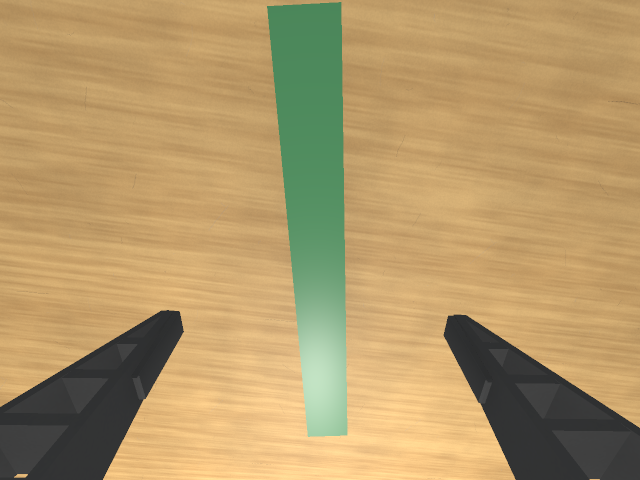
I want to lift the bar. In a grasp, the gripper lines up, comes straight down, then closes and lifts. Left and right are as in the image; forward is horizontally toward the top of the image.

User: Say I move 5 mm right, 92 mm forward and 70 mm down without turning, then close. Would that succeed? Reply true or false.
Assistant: true

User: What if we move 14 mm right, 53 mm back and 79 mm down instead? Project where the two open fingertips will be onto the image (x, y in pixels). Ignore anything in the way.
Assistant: (268, 306) and (409, 309)

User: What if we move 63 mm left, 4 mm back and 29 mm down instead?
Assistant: (62, 283) and (272, 286)
